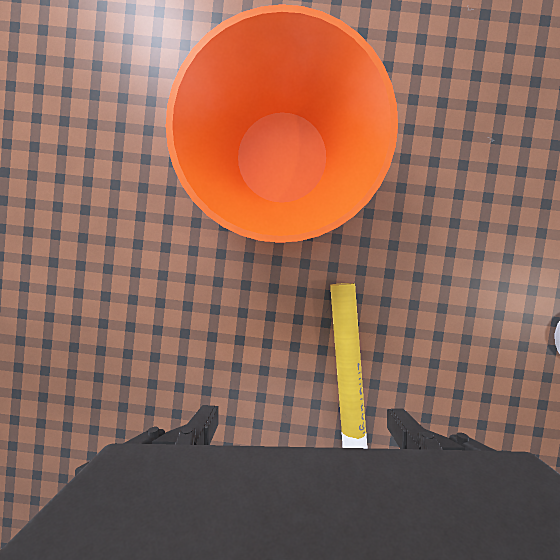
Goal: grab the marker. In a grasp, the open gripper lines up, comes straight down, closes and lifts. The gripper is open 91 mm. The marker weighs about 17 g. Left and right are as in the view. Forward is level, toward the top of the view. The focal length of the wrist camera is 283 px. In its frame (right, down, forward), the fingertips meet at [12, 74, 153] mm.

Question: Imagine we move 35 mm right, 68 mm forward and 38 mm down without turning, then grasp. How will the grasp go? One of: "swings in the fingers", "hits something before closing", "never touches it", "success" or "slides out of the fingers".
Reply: success
